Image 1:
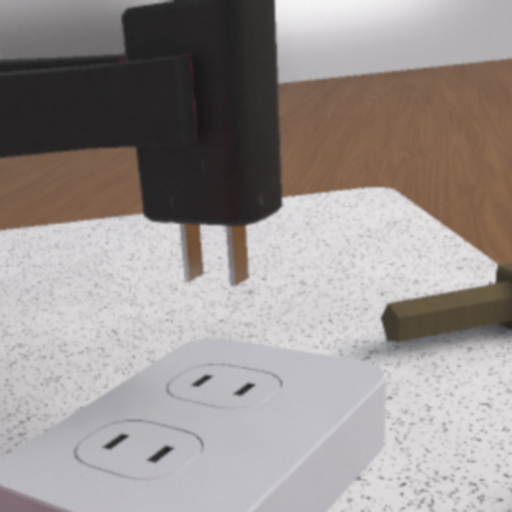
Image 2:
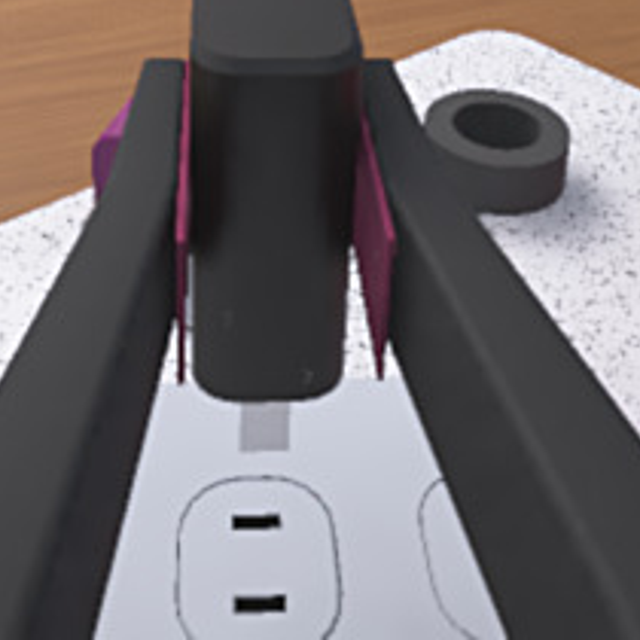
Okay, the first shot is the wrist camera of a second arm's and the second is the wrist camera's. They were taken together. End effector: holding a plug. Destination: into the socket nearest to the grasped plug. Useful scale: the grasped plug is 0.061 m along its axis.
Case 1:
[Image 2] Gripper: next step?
It's lined up and straight, so slide it straight in.
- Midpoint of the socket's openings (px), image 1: (222, 384)
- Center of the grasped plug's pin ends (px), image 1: (216, 280)
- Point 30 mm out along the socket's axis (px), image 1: (214, 270)
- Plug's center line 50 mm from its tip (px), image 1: (199, 54)
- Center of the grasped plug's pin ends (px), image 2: (261, 409)
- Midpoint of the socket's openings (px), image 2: (258, 561)
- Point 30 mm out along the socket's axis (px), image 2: (262, 398)
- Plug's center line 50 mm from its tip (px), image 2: (270, 81)
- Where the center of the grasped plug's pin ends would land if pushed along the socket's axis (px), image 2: (257, 559)
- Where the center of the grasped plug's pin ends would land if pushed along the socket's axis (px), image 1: (224, 385)
